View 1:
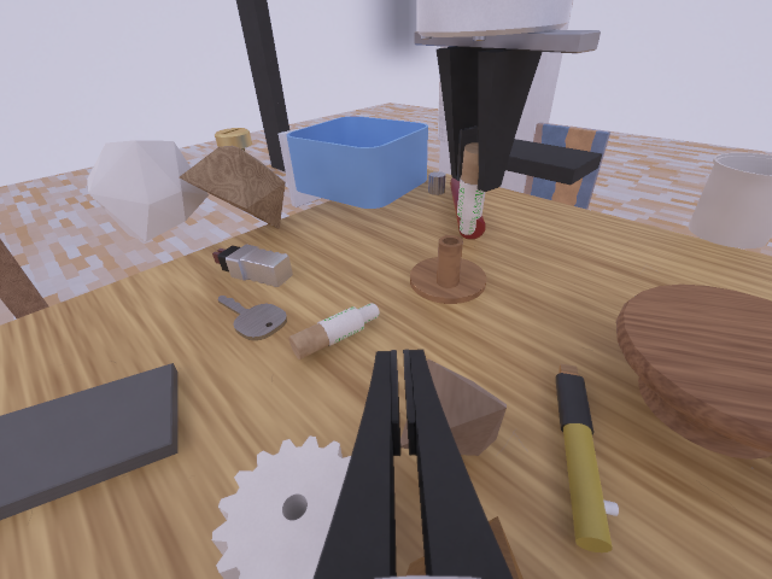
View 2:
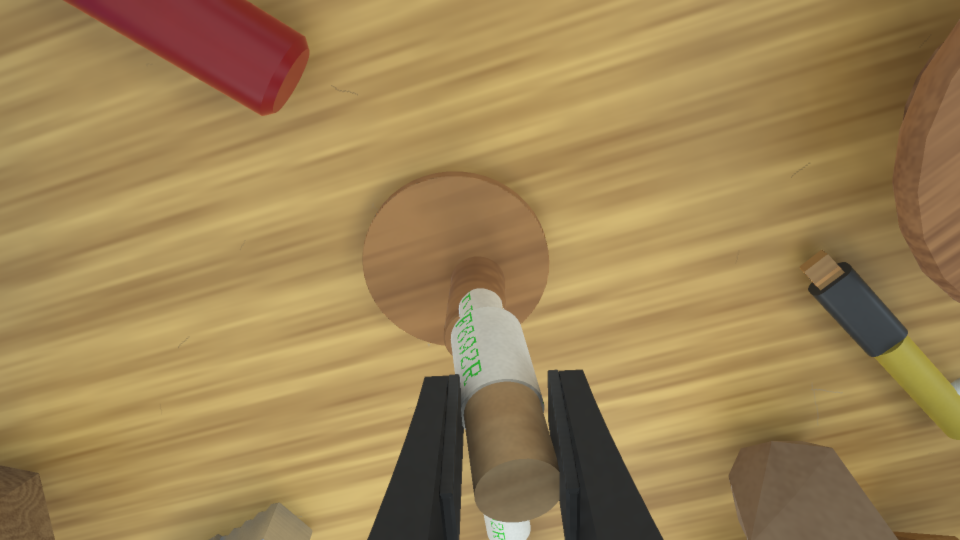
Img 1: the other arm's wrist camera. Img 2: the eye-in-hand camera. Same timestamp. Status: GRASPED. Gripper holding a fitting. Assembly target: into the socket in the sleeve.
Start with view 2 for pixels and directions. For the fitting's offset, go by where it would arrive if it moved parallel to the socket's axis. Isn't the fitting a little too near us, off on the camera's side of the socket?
Yes

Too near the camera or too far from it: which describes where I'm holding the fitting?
Too near the camera.
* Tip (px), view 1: x=467, y=231
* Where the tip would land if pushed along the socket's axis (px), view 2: x=479, y=295

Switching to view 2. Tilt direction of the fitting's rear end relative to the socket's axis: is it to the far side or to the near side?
Far side

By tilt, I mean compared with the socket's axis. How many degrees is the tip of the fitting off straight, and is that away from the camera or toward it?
4°, toward the camera
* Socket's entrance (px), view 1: x=450, y=240
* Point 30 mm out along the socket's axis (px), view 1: x=454, y=192
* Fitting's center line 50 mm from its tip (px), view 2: x=517, y=484

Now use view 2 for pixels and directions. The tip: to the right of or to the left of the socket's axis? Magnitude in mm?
Right, 0.6 mm
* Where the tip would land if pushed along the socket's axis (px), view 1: x=466, y=236
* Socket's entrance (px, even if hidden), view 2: x=475, y=338
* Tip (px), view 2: x=479, y=303
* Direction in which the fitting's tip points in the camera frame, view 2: [-0.11, -0.49, 0.87]
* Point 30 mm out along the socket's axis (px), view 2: x=471, y=422
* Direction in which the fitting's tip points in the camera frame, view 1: [0.05, 0.71, 0.70]
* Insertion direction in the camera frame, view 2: [0.02, -0.42, 0.91]
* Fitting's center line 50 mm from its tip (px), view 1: x=477, y=150

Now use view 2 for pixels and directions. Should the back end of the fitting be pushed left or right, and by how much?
Left, 8°

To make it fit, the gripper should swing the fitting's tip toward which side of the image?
Right
